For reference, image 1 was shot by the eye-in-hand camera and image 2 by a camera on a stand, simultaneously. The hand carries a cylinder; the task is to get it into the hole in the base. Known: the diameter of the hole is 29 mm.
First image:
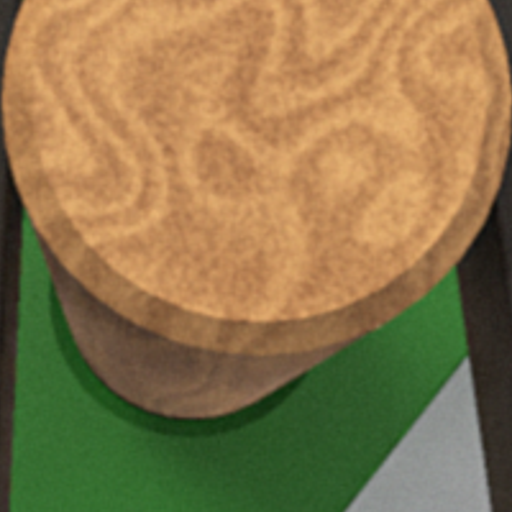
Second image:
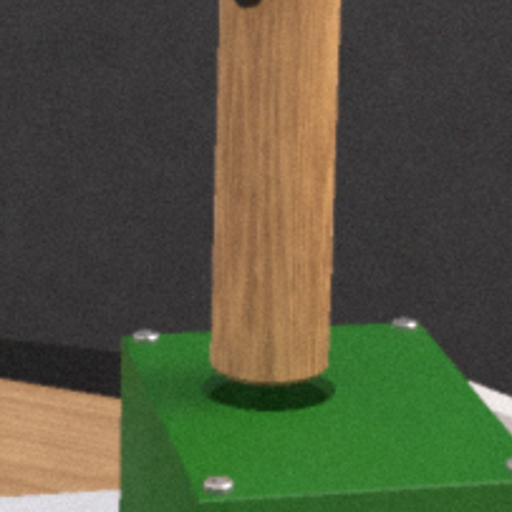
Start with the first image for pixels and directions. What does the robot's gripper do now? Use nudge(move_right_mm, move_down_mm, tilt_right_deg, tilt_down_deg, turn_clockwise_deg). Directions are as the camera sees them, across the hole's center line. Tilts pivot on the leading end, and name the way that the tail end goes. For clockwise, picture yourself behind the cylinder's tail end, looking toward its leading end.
nudge(0.0, 0.0, 0, 0, 0)
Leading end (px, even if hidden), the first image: [191, 291]
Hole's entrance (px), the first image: [189, 294]
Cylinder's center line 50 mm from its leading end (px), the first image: [207, 243]
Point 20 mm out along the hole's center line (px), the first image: [195, 280]
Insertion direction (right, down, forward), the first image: [0.00, 0.18, 0.98]
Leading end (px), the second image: [269, 368]
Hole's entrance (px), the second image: [268, 388]
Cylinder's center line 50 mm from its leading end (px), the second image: [275, 171]
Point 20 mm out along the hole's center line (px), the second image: [270, 310]
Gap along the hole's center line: 0.005 m
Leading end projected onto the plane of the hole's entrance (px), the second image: [268, 388]
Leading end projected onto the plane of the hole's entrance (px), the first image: [189, 294]
